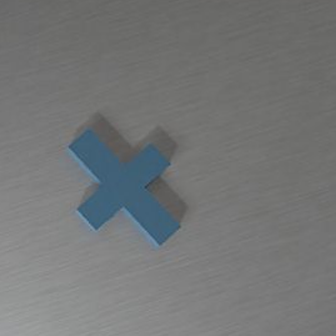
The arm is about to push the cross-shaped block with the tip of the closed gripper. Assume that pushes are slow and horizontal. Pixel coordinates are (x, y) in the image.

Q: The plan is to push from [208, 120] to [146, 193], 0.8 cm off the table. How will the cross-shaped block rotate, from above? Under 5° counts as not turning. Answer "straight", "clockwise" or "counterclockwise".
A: clockwise
